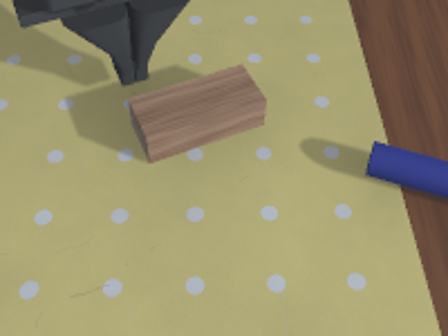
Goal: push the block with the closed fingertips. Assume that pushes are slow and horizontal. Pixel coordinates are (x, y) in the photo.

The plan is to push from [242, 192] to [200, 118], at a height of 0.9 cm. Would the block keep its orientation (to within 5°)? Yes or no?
Yes

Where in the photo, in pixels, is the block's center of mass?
[197, 112]

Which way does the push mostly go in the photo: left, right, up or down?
up
